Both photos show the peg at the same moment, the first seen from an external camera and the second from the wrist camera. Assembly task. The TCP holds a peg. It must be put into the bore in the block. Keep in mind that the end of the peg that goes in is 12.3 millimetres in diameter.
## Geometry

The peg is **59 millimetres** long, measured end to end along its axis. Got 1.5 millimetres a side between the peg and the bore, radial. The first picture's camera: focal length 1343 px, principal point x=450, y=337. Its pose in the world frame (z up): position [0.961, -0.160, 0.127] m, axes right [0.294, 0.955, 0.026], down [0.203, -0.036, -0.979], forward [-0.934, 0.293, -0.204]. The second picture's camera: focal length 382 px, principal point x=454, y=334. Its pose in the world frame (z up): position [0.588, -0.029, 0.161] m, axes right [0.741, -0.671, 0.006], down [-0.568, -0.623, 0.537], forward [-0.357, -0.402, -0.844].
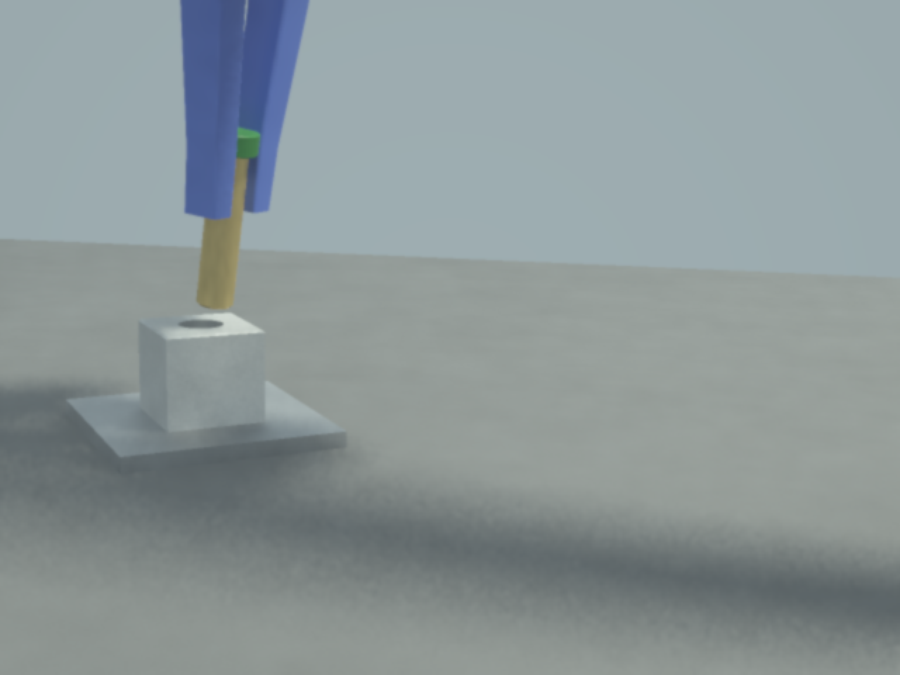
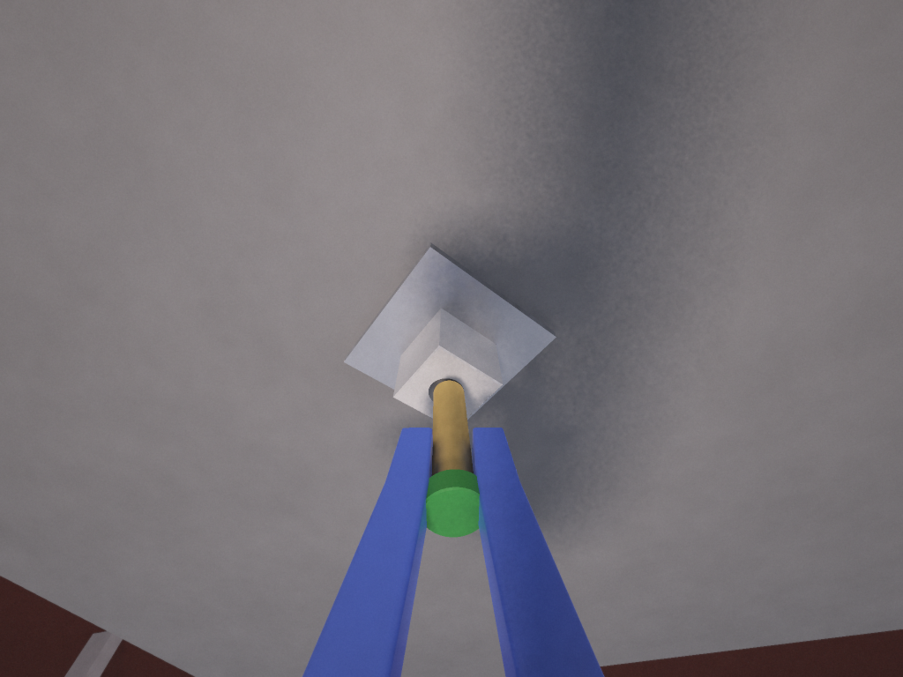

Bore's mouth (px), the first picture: x=200, y=324
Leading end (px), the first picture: x=214, y=304
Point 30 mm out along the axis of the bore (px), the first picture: x=199, y=235
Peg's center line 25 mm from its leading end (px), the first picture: x=222, y=232
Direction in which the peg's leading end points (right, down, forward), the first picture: [-0.15, 0.94, 0.29]
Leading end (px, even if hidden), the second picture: x=448, y=392
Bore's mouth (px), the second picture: x=446, y=392
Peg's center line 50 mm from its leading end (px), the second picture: x=453, y=488
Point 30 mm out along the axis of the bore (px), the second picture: x=445, y=447
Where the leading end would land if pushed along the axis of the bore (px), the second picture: x=448, y=380
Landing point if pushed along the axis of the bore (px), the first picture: x=214, y=326

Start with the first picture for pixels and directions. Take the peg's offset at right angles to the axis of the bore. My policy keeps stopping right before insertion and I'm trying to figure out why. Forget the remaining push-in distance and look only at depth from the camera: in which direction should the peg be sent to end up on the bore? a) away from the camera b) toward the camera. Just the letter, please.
a

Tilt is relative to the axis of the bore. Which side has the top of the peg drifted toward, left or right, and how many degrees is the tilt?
Right, 6°

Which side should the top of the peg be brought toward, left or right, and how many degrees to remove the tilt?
Left, 6°

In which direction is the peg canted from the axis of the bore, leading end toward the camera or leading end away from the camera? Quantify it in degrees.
Away, 7°

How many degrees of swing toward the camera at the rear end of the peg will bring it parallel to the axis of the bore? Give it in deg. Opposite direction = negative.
-7
